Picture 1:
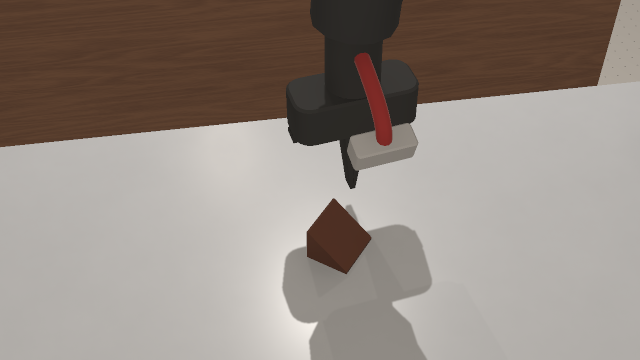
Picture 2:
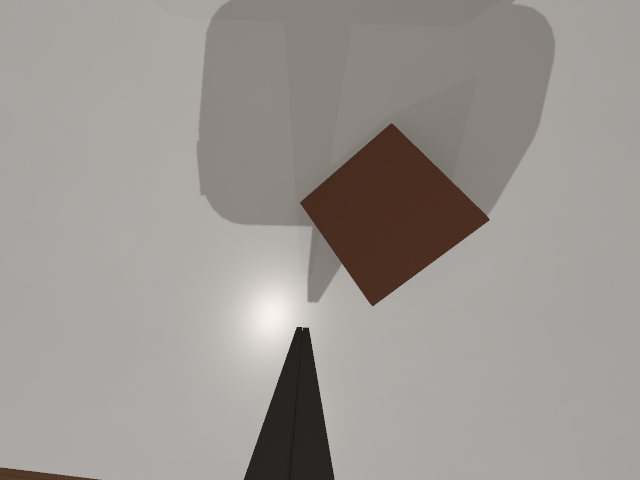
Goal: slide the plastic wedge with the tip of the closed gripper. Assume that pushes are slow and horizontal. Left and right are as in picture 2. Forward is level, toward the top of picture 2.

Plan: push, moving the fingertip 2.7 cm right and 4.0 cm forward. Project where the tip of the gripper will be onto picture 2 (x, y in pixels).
(367, 256)

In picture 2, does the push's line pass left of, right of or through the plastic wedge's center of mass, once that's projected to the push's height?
Through it

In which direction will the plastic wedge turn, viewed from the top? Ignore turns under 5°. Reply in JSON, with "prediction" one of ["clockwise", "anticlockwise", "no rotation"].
{"prediction": "no rotation"}

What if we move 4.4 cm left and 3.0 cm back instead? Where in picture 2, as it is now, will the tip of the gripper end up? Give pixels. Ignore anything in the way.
(210, 395)

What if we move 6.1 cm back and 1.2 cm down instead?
(305, 422)
